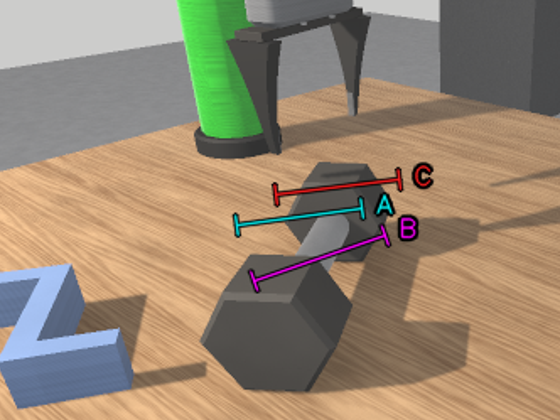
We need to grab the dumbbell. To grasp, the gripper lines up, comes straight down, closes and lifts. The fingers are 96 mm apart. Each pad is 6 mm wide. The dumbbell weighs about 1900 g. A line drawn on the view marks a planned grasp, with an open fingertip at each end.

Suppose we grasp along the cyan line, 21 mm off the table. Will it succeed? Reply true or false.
false
